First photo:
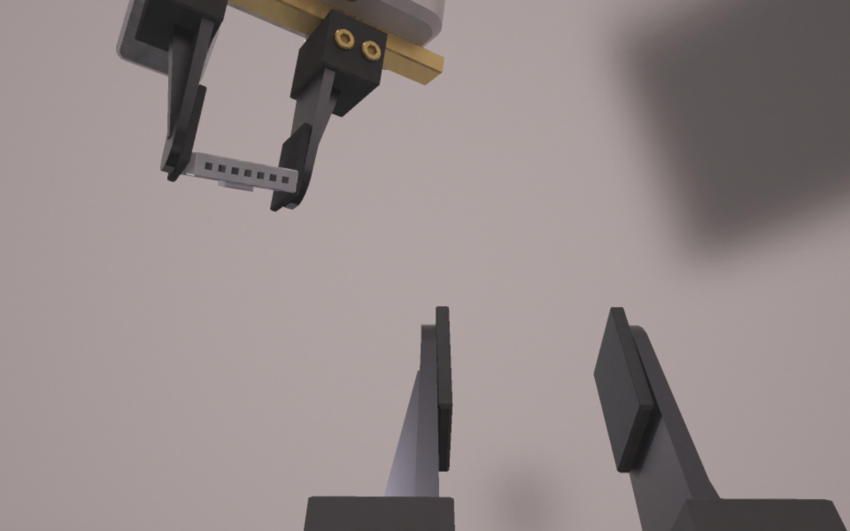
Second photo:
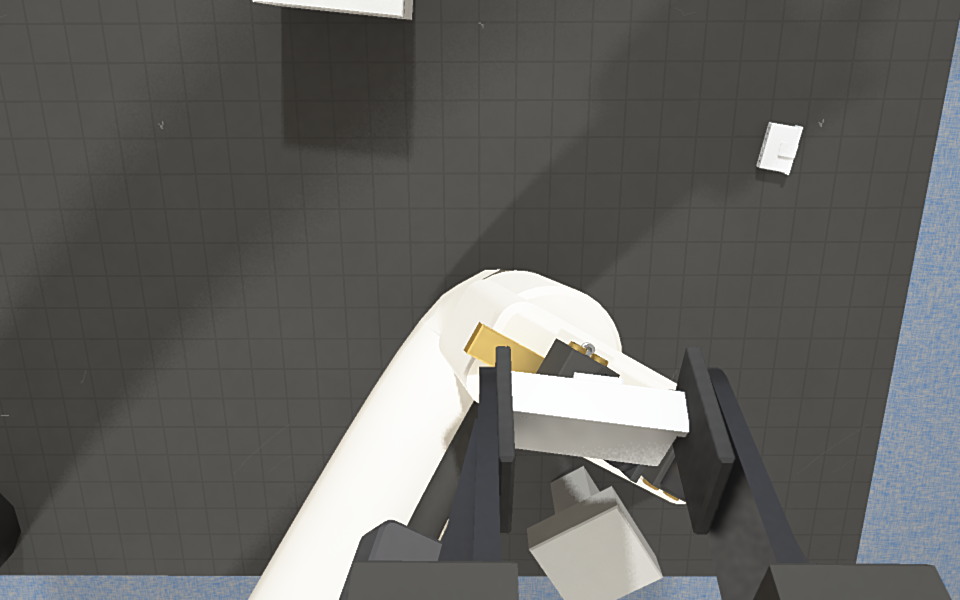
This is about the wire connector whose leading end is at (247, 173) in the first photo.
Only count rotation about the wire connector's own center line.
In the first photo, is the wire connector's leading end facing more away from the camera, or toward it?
toward
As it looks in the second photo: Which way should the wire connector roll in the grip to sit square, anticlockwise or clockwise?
anticlockwise
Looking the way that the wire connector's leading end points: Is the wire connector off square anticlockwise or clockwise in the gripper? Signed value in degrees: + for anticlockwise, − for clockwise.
-7
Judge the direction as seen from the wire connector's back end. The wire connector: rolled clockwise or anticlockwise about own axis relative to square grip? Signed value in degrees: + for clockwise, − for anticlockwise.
7
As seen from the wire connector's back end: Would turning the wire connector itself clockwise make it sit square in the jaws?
no
